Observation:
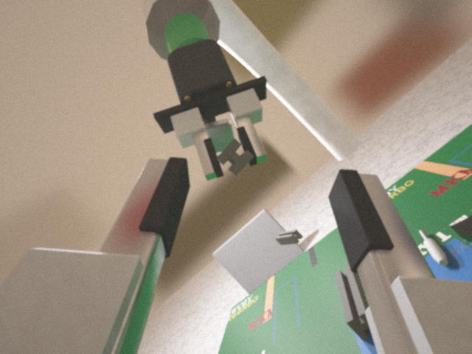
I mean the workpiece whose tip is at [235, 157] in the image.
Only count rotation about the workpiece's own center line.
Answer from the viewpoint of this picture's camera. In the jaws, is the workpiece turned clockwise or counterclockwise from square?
counterclockwise
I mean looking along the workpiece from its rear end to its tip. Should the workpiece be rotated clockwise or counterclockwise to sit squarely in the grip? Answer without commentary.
counterclockwise
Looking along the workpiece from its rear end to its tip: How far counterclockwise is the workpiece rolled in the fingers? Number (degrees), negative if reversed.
-28
